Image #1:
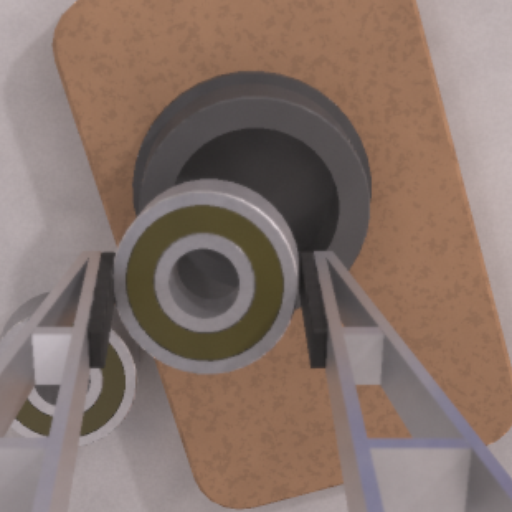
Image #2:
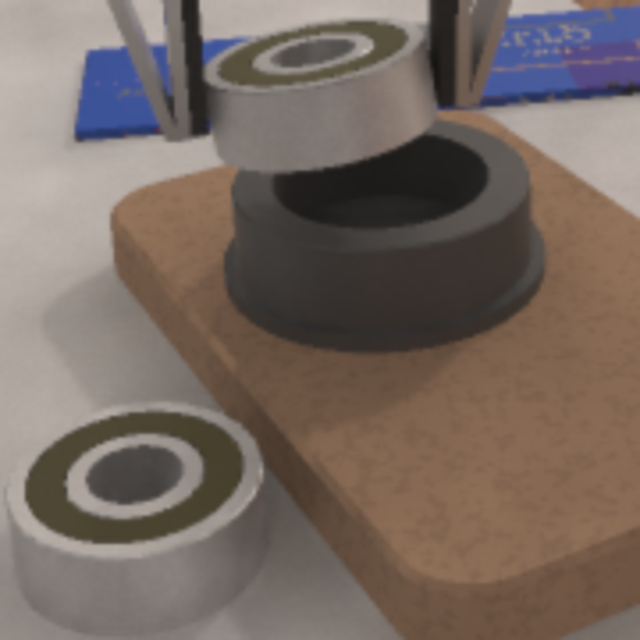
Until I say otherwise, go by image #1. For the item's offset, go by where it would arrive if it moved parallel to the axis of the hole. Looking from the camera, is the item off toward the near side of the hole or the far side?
Far side
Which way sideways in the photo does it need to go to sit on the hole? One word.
right
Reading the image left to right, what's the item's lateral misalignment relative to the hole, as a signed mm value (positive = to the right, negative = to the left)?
-8.6 mm
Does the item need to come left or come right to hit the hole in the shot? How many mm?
Right, 8.6 mm
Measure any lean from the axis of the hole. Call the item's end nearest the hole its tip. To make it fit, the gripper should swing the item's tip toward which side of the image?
Left
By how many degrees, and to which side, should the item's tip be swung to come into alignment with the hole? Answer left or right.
5 degrees, left
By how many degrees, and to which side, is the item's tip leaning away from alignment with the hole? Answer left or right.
5 degrees, right
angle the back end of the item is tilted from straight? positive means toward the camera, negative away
+7°
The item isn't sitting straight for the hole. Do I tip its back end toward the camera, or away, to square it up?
Away
